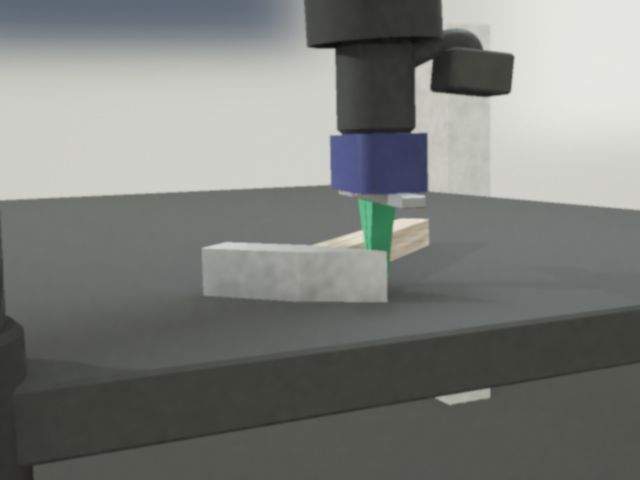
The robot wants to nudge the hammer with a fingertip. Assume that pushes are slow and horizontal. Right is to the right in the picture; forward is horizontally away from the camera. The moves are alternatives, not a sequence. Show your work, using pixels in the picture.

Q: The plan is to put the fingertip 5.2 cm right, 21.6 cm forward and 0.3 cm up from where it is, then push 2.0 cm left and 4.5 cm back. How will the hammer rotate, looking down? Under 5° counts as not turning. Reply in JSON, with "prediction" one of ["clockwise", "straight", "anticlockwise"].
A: Center of mass: (293, 268)
Path: (422, 229) to (403, 235)
Looking along the push, its line passes 0.1 cm right of the center of mass.
That leaves almost no lever to turn it.
Answer: {"prediction": "straight"}

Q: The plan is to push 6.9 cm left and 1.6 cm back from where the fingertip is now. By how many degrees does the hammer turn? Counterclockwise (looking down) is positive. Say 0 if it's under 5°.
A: Center of mass: (293, 268)
Path: (378, 274) to (258, 281)
Looking along the push, its line passes 0.3 cm right of the center of mass.
The fingertip meets that side 37° from head-on, so it slides along it, and the force ends up right of the center of mass.
That turns it counterclockwise.
Answer: 33

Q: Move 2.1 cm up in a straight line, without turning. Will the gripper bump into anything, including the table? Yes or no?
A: Path of the gripper's tip: (378, 274) to (377, 239)
Height above the table: 0.6 cm to 2.7 cm
Nothing is in the way.
Answer: No

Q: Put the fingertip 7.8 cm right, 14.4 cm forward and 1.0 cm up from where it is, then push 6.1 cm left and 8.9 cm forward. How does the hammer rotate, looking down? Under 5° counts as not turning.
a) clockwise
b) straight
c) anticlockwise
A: Center of mass: (293, 268)
Path: (467, 229) to (379, 219)
Looking along the push, its line passes 19.4 cm right of the center of mass.
The fingertip meets that side 32° from head-on, so it slides along it, and the force ends up near the center of mass.
Answer: b

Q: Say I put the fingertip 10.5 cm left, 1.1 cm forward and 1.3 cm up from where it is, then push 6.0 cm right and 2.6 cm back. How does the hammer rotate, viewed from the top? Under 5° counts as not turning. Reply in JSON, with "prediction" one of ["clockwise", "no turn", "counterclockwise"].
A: Center of mass: (293, 268)
Path: (202, 254) to (301, 258)
Looking along the push, its line passes 0.1 cm left of the center of mass.
That leaves almost no lever to turn it.
Answer: {"prediction": "no turn"}

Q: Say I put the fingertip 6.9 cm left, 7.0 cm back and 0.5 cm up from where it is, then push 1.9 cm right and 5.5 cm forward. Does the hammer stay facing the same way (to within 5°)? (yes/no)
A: Center of mass: (293, 268)
Path: (251, 290) to (292, 272)
The line of the push goes through the center of mass.
That leaves almost no lever to turn it.
Answer: yes
